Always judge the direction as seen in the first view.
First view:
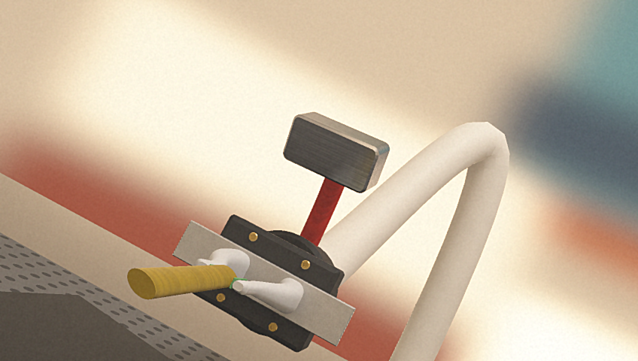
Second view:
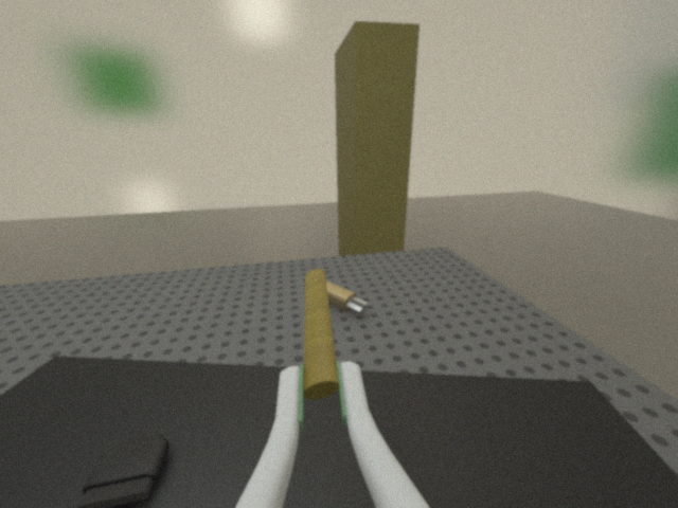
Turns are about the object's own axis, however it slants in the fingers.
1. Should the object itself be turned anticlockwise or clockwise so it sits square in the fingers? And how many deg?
Anticlockwise, 18°
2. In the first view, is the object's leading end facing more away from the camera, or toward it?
Toward
